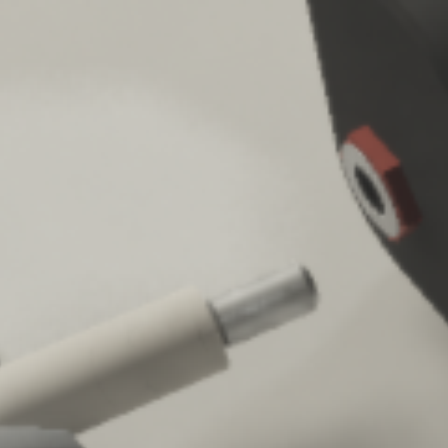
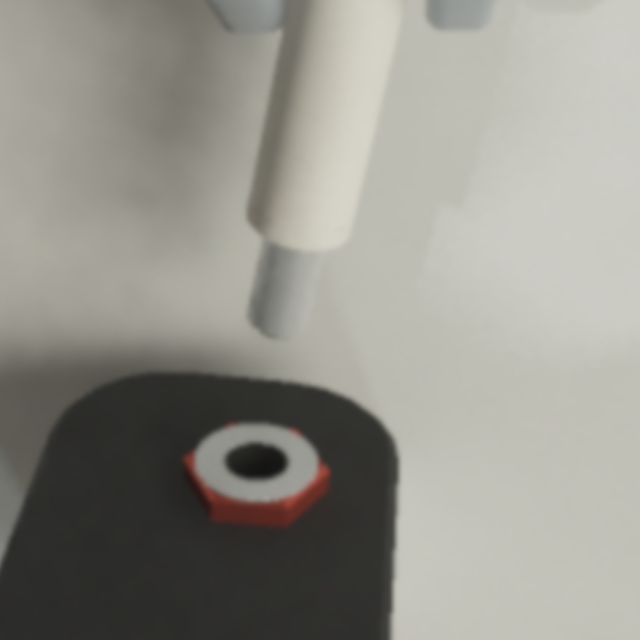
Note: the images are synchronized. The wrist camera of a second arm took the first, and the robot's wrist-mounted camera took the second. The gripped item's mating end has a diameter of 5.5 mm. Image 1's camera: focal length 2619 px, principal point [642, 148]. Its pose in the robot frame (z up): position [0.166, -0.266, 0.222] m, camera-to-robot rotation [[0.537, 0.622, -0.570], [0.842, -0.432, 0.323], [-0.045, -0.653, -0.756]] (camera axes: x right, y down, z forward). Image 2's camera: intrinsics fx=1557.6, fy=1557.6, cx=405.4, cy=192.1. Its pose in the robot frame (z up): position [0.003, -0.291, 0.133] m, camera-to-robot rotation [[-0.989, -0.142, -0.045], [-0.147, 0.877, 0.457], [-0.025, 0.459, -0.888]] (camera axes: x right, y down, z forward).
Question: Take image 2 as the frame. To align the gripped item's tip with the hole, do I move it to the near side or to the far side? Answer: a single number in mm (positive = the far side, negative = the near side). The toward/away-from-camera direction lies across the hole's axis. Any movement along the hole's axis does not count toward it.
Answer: -9.0
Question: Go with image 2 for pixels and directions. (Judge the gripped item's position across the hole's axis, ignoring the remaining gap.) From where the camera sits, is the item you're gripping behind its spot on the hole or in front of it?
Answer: Behind
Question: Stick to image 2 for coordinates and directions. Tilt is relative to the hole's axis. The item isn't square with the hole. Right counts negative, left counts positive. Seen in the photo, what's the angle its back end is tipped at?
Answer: -7°
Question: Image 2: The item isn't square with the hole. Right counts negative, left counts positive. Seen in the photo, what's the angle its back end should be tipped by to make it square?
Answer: 7°
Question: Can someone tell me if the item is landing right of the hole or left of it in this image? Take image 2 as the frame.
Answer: It's landing right of it.
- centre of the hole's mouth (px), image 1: [369, 190]
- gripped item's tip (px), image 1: [311, 283]
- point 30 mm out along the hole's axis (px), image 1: [103, 337]
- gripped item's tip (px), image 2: [275, 327]
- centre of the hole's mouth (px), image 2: [256, 461]
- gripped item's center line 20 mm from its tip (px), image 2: [318, 130]
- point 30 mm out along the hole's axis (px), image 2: [274, 151]
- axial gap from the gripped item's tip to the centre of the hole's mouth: 8.1 mm
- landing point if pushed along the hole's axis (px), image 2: [270, 401]
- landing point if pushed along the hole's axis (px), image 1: [379, 245]
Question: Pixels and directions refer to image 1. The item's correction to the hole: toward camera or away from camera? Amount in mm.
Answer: Toward camera, 7.3 mm.
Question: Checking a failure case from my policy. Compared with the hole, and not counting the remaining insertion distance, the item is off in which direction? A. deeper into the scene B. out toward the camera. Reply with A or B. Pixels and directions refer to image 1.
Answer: A
